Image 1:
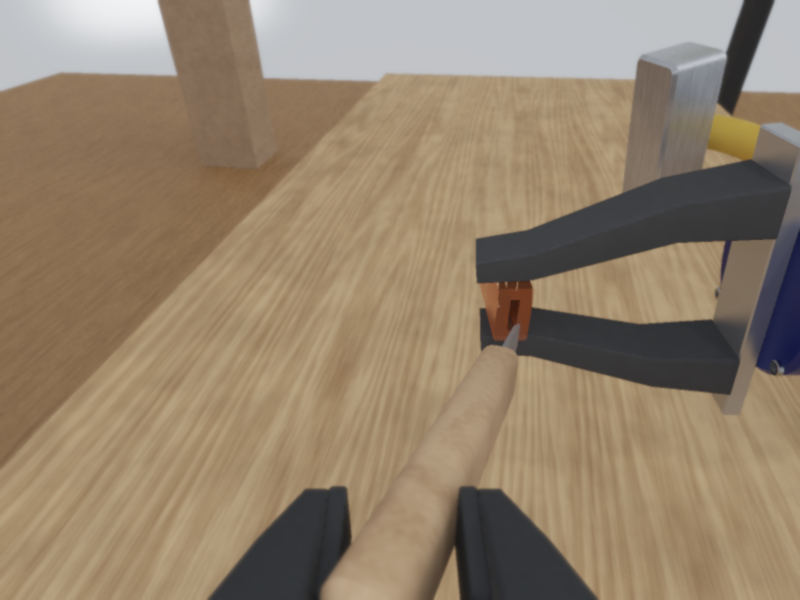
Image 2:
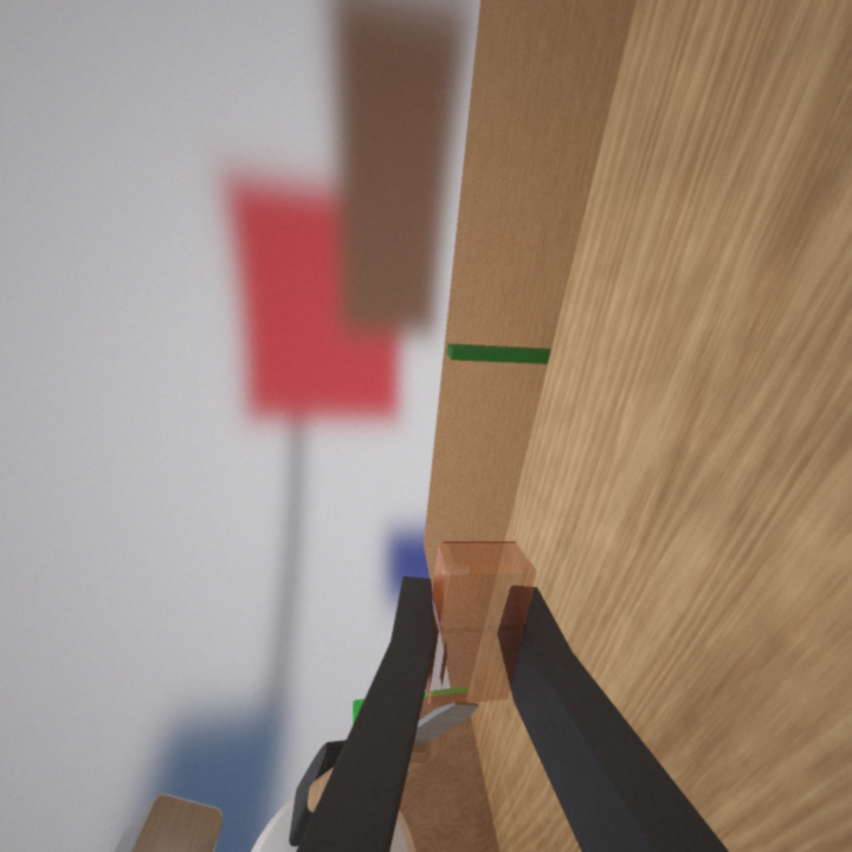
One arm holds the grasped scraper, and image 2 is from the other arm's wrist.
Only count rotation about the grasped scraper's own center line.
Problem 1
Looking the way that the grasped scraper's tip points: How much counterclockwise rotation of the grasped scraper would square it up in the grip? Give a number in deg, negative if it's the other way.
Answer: 4
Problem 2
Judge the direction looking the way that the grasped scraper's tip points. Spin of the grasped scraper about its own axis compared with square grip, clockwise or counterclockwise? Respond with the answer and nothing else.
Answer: Clockwise
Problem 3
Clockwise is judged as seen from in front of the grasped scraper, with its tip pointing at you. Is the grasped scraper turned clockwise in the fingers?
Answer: No
